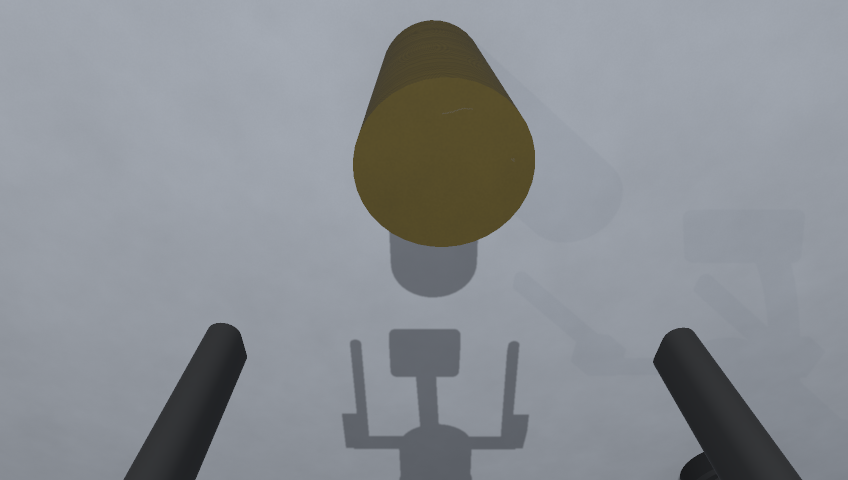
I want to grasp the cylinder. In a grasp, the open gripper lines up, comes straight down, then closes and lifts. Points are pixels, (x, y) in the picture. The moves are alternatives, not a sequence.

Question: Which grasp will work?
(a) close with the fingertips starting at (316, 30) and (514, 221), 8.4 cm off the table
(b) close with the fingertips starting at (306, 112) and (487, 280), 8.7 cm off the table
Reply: (a)
